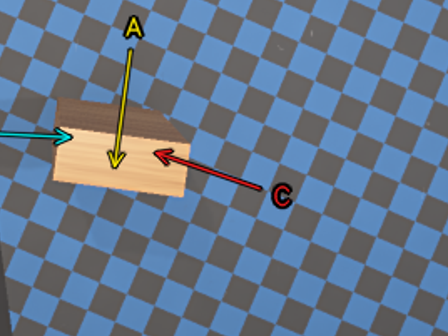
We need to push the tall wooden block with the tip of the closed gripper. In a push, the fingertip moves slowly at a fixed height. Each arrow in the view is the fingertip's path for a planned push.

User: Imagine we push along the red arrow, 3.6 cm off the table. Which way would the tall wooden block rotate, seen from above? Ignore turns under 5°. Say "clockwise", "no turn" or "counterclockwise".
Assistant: no turn
